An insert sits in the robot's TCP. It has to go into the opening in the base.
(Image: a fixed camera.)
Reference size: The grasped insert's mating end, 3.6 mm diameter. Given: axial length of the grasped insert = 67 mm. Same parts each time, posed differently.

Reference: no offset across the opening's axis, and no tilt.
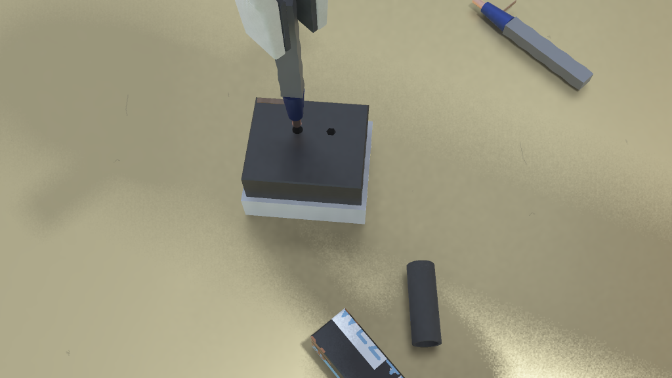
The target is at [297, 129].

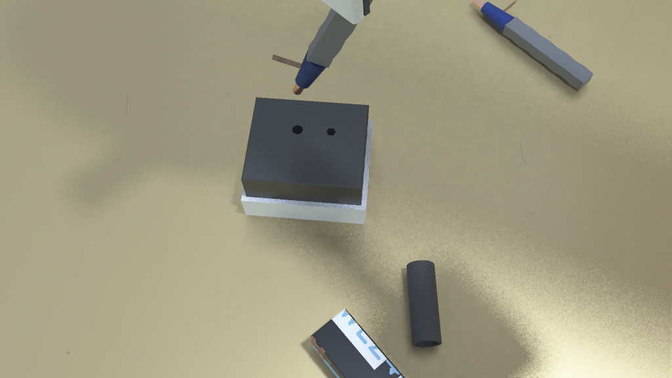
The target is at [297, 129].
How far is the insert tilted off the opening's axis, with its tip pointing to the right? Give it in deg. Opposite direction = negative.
-22

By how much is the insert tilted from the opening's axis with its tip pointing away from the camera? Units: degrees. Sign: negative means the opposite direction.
6

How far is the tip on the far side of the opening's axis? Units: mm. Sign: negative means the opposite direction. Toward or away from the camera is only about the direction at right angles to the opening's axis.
1.6

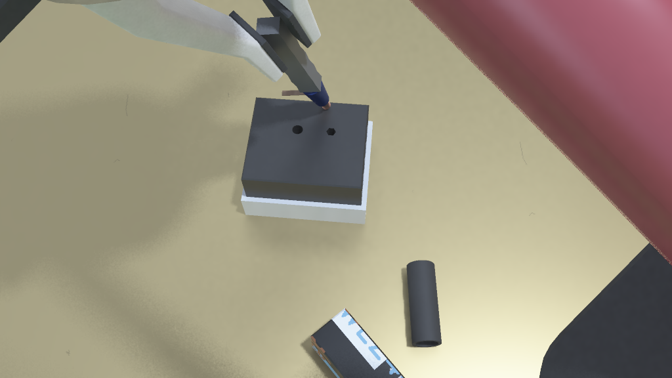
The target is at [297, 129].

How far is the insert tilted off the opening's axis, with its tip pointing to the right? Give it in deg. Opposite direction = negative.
15

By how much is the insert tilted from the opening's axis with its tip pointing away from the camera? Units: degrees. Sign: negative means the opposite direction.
12

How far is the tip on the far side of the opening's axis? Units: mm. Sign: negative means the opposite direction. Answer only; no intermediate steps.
9.3

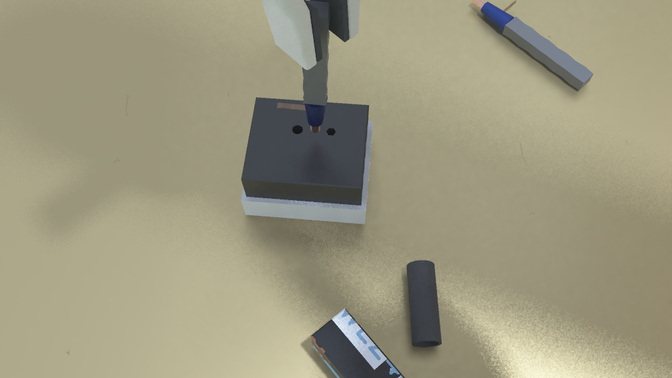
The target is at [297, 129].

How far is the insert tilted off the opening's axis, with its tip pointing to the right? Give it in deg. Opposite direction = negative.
-2

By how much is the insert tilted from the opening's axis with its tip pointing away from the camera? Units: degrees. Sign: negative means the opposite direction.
3

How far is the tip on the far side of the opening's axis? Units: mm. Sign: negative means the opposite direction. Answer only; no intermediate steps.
-5.4

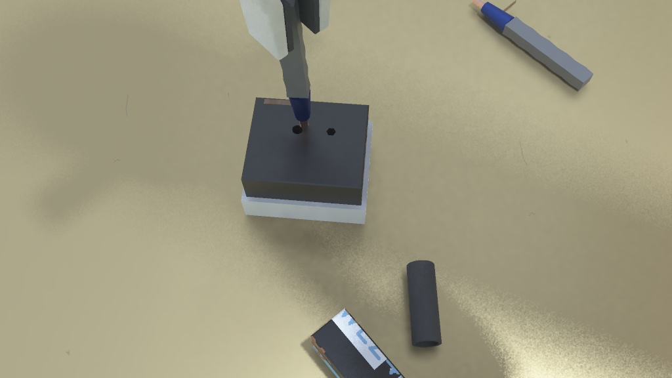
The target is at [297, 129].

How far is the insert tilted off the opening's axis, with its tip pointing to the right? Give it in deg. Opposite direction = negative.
2

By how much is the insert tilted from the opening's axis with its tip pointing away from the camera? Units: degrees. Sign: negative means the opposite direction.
-1

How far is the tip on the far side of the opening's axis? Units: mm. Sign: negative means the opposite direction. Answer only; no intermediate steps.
0.8
